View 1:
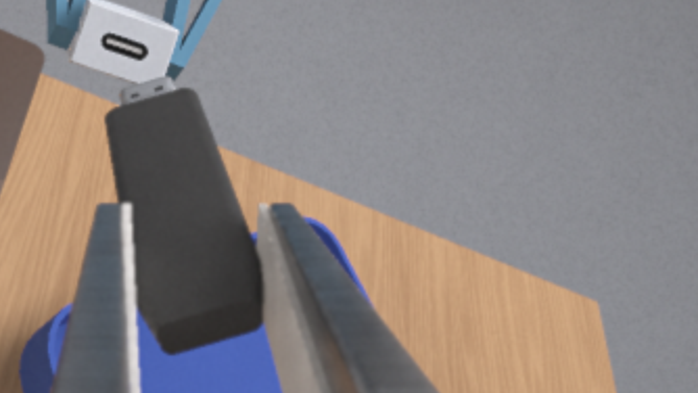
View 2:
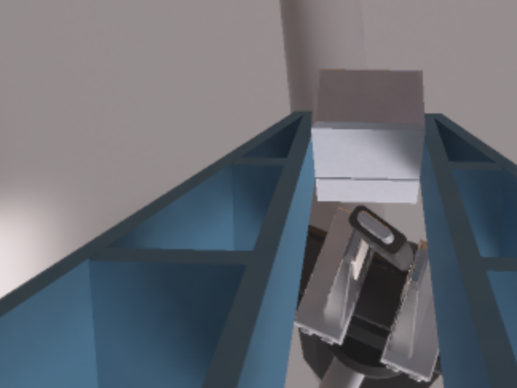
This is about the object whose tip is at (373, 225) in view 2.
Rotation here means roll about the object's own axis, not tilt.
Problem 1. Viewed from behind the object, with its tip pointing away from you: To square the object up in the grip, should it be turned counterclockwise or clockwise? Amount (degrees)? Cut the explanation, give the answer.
clockwise, 15.3°

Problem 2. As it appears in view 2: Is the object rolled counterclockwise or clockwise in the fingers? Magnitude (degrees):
clockwise, 15.3°
